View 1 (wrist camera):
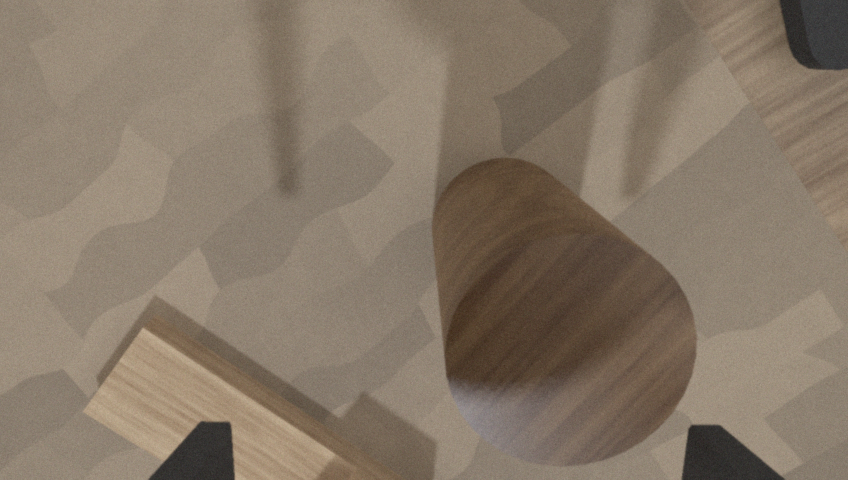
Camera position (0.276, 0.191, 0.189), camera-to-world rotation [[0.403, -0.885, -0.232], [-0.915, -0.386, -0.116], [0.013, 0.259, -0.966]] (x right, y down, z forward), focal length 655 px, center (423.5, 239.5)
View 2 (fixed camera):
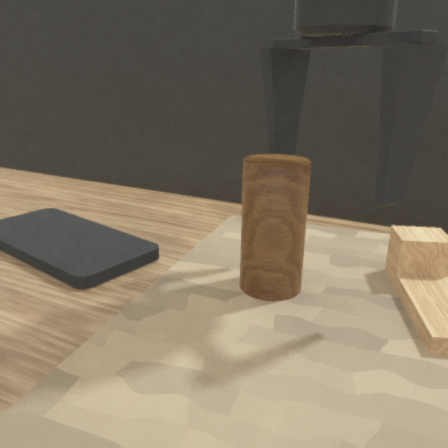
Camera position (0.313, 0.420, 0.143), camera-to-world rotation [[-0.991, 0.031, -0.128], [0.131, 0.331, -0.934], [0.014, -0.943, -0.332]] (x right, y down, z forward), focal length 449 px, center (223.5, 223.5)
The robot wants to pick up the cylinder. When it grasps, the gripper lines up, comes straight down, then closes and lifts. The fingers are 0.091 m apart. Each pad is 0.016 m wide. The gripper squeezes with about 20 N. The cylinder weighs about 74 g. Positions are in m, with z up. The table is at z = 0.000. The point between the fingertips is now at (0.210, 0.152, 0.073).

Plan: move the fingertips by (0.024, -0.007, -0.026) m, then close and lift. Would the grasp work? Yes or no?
Yes
